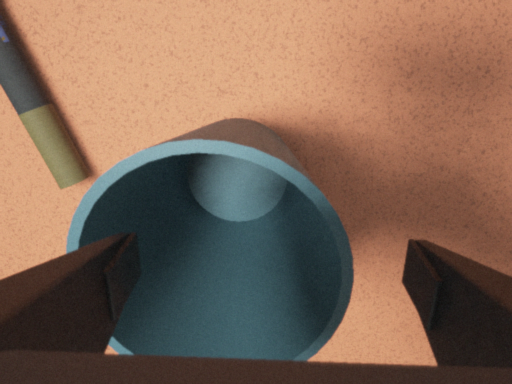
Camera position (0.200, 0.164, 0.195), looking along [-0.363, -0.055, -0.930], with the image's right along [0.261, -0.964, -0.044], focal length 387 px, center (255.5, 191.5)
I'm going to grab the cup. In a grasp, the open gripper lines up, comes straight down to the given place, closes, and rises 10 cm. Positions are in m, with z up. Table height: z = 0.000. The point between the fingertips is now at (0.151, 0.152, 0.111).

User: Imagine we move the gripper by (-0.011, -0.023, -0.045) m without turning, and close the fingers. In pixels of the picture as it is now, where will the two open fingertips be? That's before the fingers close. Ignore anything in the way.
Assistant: (235, 230) and (413, 234)

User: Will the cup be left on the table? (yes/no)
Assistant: no
